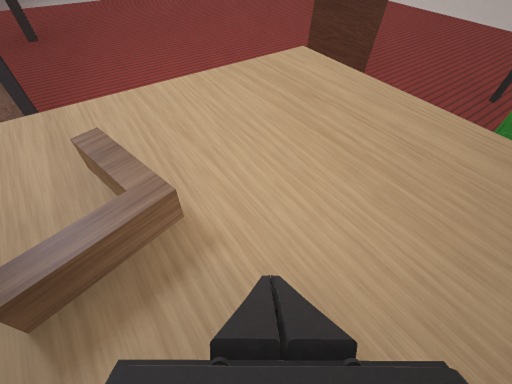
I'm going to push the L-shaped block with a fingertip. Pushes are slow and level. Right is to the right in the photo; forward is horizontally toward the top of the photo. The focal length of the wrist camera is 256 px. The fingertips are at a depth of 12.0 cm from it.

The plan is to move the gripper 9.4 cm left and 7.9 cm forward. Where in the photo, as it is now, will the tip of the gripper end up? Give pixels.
[125, 167]

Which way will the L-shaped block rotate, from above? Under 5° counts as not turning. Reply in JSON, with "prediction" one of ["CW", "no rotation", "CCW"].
{"prediction": "CCW"}
